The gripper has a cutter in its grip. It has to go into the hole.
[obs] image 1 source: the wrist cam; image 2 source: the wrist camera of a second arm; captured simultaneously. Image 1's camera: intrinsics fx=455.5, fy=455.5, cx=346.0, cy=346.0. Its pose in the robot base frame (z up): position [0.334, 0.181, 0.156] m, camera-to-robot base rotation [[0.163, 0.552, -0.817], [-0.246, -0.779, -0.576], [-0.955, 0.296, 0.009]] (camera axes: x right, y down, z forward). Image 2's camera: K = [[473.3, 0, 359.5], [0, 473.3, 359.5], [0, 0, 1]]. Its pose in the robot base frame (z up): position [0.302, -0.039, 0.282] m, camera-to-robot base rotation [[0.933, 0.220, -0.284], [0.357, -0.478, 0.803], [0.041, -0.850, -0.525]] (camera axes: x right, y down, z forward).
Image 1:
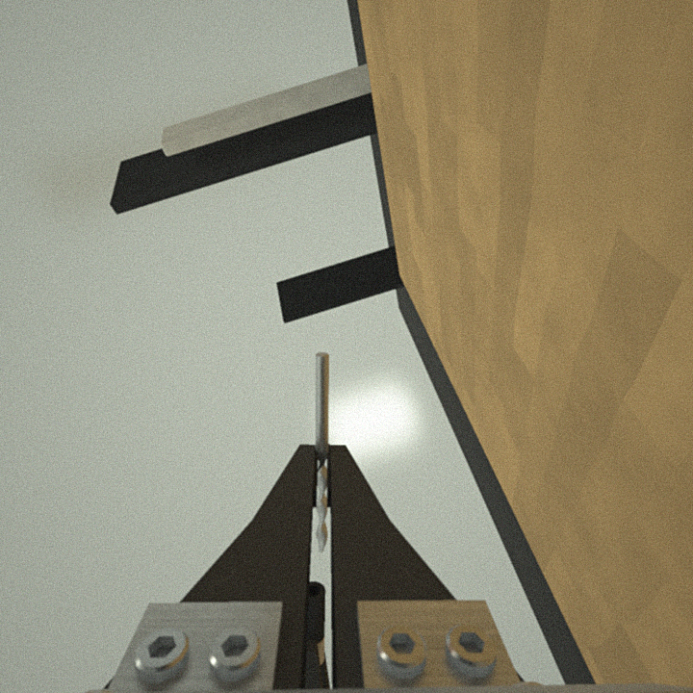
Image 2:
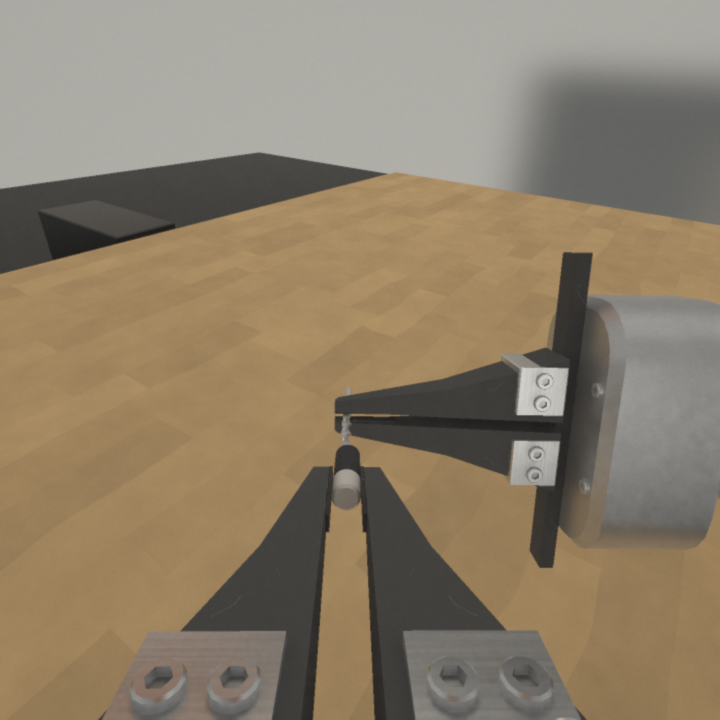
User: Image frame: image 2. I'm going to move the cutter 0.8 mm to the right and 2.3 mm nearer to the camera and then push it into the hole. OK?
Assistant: Yes. It's already straight, so go ahead.
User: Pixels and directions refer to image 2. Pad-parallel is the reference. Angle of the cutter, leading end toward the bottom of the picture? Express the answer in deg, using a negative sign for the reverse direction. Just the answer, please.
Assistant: 1
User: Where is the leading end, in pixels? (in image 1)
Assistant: x=321, y=549
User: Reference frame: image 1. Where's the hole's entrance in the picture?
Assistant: x=312, y=590
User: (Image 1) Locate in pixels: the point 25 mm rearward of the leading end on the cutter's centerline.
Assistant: x=321, y=467
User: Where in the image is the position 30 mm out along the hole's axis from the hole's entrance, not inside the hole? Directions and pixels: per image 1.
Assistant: x=313, y=495
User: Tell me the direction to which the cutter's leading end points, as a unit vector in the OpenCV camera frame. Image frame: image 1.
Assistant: [-0.02, 0.97, 0.24]
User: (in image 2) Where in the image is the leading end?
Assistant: x=345, y=444
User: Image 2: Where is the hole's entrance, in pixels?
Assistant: x=347, y=455
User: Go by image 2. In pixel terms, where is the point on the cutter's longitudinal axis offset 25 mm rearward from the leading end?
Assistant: x=347, y=416
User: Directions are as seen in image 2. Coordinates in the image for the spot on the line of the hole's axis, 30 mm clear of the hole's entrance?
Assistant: x=349, y=419
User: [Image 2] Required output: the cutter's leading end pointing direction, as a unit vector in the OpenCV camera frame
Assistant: [0.01, 0.24, -0.97]
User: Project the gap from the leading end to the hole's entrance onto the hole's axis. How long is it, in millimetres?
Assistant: 13.0 mm
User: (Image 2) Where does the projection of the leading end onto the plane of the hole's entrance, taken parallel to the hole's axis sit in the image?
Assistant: x=344, y=462
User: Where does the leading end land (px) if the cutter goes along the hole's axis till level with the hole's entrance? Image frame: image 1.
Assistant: x=320, y=588
